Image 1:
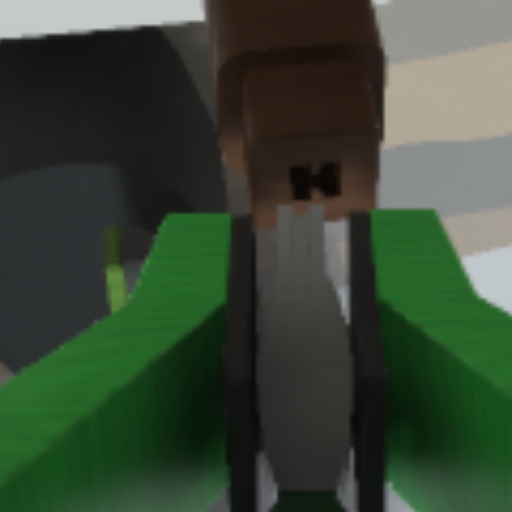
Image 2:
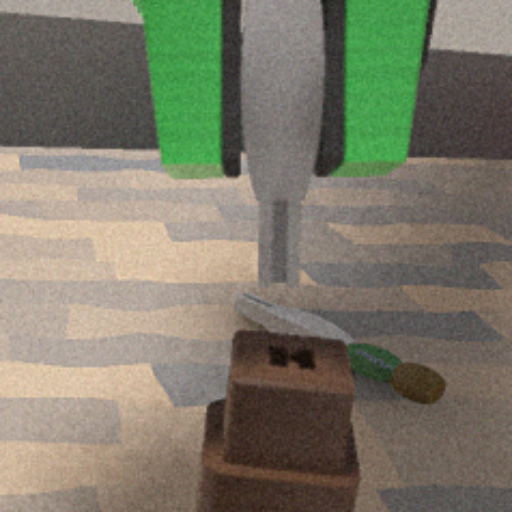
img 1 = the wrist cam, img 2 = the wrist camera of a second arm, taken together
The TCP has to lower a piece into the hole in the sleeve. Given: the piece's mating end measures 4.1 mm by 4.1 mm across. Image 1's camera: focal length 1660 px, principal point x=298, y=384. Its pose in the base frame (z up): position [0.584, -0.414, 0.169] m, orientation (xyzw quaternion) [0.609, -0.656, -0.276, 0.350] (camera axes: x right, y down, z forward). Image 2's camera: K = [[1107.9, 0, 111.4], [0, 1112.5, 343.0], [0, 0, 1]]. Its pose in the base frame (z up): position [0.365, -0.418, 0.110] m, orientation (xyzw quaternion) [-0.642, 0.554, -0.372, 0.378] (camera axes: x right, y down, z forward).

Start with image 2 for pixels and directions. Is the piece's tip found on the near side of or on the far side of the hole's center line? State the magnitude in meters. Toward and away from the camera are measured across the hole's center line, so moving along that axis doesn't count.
far side, 0.0025 m

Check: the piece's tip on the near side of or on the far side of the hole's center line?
far side

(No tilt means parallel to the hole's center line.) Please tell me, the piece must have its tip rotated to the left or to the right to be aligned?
To the left.

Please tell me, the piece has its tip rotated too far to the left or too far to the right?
Too far to the right.

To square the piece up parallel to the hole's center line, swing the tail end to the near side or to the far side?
near side

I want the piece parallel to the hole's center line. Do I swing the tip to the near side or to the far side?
far side

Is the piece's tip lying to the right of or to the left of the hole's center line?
left

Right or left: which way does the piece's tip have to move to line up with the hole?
right

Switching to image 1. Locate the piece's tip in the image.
x=300, y=220

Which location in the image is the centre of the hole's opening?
x=315, y=181

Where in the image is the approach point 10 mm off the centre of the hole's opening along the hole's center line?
x=329, y=260

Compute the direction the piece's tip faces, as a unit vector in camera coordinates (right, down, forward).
[-0.01, -0.75, 0.66]

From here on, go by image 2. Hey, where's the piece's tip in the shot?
x=278, y=281

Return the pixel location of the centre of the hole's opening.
x=292, y=357

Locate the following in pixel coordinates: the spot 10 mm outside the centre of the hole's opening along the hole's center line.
x=305, y=268

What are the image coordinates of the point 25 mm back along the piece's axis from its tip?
x=282, y=30

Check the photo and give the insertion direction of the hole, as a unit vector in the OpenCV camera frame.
[-0.06, 0.90, 0.44]

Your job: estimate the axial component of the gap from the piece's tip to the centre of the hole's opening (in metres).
0.0072 m

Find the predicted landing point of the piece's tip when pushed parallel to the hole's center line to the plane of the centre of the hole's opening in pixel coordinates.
x=269, y=344

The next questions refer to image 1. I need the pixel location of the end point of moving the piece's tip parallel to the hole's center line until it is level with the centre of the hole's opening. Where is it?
x=291, y=164

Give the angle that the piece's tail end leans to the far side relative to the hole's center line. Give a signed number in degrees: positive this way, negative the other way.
-5

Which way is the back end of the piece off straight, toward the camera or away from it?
Toward the camera, by 5°.
